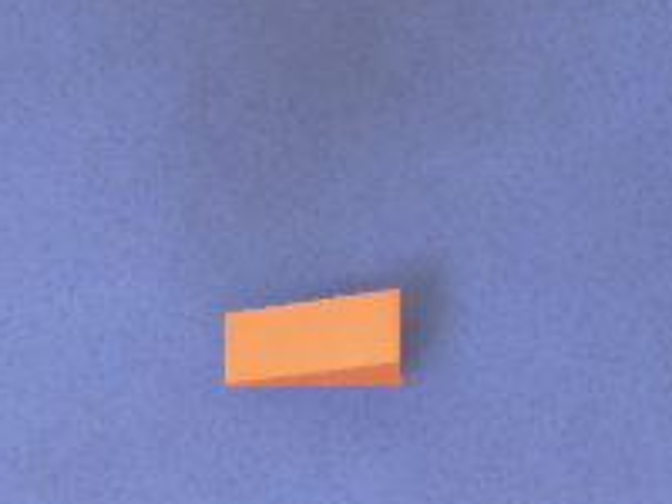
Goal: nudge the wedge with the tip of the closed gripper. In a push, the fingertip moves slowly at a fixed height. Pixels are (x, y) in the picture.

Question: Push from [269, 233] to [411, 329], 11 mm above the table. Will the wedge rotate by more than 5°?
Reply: Yes.
